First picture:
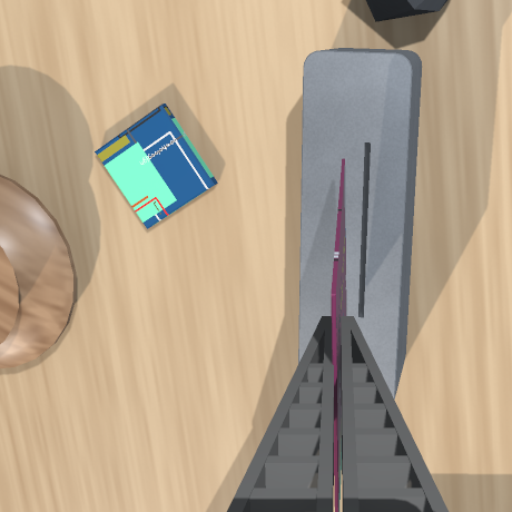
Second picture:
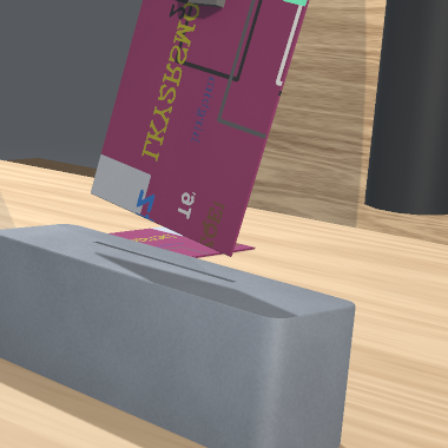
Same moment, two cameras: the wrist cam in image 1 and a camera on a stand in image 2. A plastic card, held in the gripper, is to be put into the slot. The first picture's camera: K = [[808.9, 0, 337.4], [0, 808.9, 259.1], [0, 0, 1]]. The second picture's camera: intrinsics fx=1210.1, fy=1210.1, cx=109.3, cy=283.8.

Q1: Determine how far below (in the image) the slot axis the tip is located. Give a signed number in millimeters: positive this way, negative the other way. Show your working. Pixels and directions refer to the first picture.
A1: Tip at (344, 247), slot at (364, 232)
Gap along the axis ≈ 10.8 mm
Pushed straight in, it lands at (350, 238)
Its miss has a component of 5.8 px toward the bottom of the picture
Scale that way ≈ 3.18 px/mm
Offset = 5.8 / 3.18 = 1.8 mm
So: 1.8

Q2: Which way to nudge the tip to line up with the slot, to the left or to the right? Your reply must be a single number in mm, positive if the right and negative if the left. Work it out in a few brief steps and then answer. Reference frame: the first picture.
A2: Tip at (344, 247), slot at (364, 232)
Gap along the axis ≈ 10.8 mm
Pushed straight in, it lands at (350, 238)
Its miss has a component of 13.7 px to the left
Scale that way ≈ 3.24 px/mm
Offset = 13.7 / 3.24 = 4.2 mm
So: 4.2

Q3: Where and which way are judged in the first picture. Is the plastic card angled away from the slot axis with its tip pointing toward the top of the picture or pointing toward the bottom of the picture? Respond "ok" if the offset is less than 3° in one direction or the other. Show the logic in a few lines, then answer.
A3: Tip at (344, 247)
50 mm back along its center line: (340, 329)
If it were straight, that would be at (308, 301)
The difference has a component of 27.8 px toward the bottom of the picture
At about 4.0 px/mm, that's 27.8 / 4.0 = 7.0 mm
Its back end leans asin(7.0 / 50) = 8° that way, so its tip points toward the top of the picture
So: up

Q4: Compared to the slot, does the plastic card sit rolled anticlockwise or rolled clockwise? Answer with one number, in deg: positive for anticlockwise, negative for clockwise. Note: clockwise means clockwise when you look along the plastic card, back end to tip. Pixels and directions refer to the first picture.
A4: 2
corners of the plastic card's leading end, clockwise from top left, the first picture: (342, 162), (345, 162), (346, 324), (343, 324)
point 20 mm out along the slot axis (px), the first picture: (353, 249)
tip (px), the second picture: (157, 223)
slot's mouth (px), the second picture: (160, 260)
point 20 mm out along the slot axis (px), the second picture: (165, 187)
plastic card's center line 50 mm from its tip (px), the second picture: (210, 37)
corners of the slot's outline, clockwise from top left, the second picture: (93, 242), (98, 241), (235, 281), (230, 281)
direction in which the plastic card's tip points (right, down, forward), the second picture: [-0.26, 0.94, 0.22]
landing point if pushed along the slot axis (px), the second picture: (154, 263)
